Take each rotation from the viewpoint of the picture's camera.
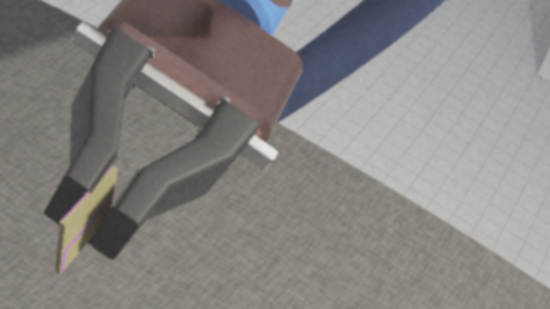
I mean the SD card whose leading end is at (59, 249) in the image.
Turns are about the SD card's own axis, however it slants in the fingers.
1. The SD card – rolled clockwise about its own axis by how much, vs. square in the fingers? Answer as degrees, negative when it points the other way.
-17
